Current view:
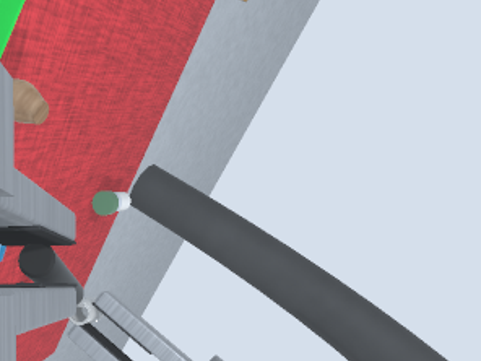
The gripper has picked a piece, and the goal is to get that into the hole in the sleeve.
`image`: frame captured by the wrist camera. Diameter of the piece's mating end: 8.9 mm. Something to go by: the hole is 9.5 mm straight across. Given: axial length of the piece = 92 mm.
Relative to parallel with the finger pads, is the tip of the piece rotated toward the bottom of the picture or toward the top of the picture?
down
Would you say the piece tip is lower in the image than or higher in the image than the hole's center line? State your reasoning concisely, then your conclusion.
Tip at x=82, y=306, hole at x=79, y=313
Gap along the axis ≈ 13.4 mm
Pushed straight in, it lands at x=87, y=305
Its miss has a component of 8.4 px toward the top of the picture
Scale that way ≈ 1.9 px/mm
Offset = 8.4 / 1.9 = 4.4 mm
Answer: higher
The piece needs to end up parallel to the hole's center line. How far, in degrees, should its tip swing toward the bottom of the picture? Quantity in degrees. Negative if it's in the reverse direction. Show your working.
Tip at x=82, y=306
50 mm back along its center line: x=62, y=286
If it were straight, that would be at x=59, y=312
The difference has a component of 25.9 px toward the top of the picture
At about 2.55 px/mm, that's 25.9 / 2.55 = 10.2 mm
Its tail end leans asin(10.2 / 50) = 12° that way, so its tip points toward the bottom of the picture
Answer: -12
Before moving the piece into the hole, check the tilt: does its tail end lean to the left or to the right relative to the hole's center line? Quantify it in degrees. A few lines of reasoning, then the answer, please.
Tip at x=82, y=306
50 mm back along its center line: x=62, y=286
If it were straight, that would be at x=59, y=312
The difference has a component of 2.9 px to the right
At about 2.49 px/mm, that's 2.9 / 2.49 = 1.2 mm
Its tail end leans asin(1.2 / 50) = 1° that way, so its tip points to the left
Answer: 1° right
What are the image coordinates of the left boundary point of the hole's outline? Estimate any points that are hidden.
x=70, y=313
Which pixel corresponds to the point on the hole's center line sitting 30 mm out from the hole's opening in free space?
x=67, y=317
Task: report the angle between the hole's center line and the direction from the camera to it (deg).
11
